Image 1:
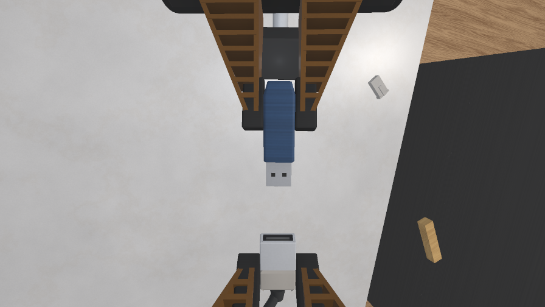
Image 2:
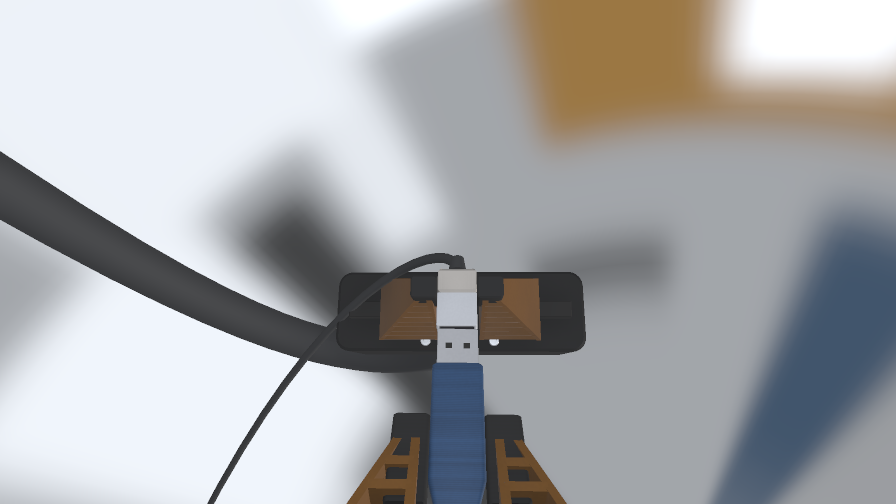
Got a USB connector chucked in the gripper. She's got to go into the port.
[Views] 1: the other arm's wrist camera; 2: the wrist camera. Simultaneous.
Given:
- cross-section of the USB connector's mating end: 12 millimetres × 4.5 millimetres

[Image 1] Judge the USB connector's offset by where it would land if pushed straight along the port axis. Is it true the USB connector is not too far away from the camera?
No
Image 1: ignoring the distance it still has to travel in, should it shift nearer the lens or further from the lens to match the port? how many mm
nearer the lens, 26.2 mm
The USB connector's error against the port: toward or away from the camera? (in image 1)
Away
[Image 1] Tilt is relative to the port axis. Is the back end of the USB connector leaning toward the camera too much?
No
